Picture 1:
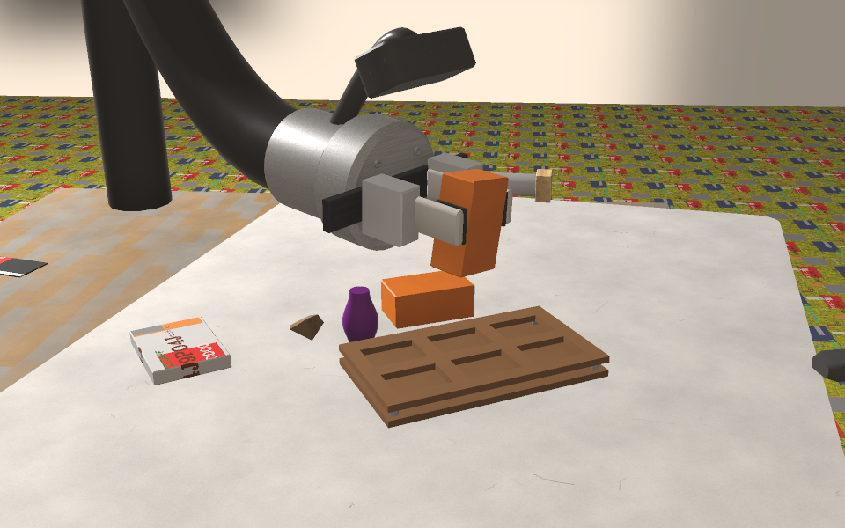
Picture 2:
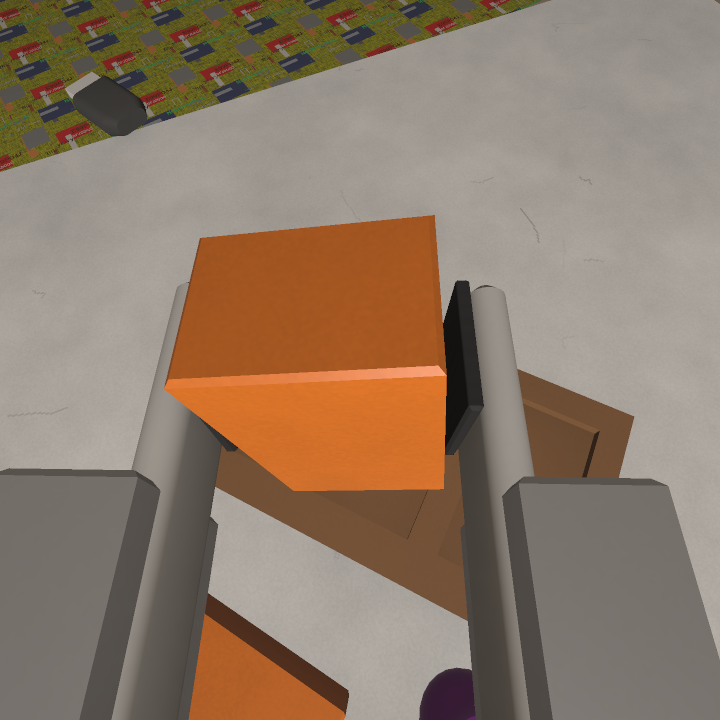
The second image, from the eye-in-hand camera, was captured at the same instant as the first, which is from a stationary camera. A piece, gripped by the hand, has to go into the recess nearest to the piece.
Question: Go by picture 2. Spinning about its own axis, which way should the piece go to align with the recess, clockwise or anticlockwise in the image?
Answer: It should go clockwise.
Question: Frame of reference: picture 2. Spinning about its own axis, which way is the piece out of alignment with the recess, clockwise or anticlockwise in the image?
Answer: It's out anticlockwise.
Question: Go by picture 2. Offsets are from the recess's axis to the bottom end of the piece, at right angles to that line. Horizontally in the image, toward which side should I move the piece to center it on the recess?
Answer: The right.
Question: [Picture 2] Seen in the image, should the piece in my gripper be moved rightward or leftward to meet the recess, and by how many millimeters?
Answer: Rightward, 1.5 mm
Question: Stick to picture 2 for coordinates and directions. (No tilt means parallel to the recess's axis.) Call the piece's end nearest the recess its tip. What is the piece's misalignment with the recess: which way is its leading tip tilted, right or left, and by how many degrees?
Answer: Right, 7 degrees
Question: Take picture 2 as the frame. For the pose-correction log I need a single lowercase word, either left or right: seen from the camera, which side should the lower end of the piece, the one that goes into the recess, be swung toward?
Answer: left
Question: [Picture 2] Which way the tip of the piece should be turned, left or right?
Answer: It should be turned to the left.
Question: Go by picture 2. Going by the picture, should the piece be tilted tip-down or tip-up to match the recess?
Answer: tip-up
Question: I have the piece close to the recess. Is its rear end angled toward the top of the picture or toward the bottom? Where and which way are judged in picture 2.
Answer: Top
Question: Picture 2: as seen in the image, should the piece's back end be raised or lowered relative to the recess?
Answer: it should be lowered.
